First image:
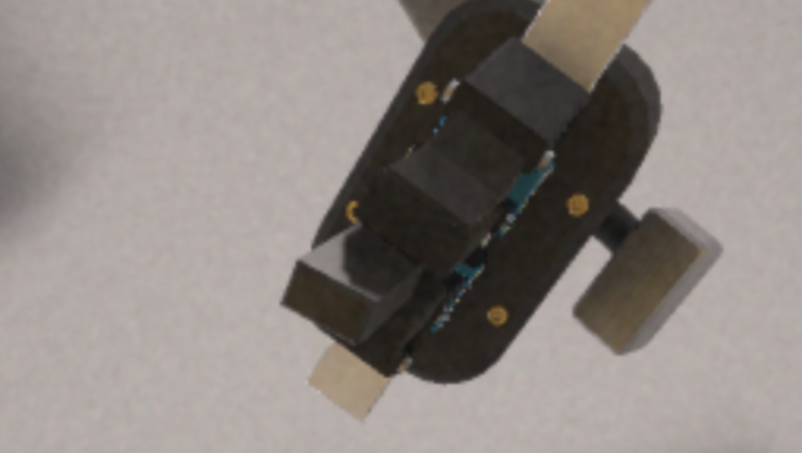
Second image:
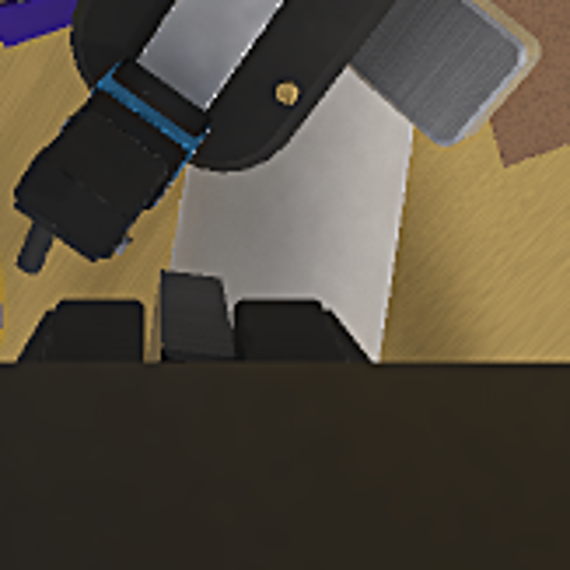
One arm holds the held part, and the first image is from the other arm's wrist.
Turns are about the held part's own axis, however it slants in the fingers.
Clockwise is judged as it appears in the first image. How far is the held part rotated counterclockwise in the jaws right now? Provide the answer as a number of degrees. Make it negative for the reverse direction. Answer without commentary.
8
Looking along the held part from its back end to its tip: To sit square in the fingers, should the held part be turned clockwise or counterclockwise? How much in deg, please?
counterclockwise, 8°
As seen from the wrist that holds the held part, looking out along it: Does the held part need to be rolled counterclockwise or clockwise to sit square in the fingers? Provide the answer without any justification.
counterclockwise
